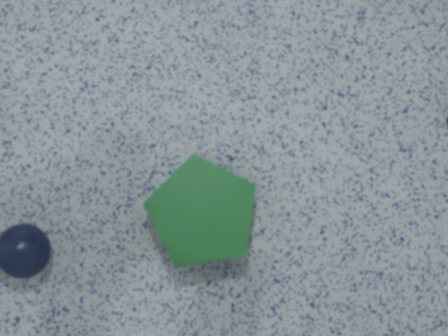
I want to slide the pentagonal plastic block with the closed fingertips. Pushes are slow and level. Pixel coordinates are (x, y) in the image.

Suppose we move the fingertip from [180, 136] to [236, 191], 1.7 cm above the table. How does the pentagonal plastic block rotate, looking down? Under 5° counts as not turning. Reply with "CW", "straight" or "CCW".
CW
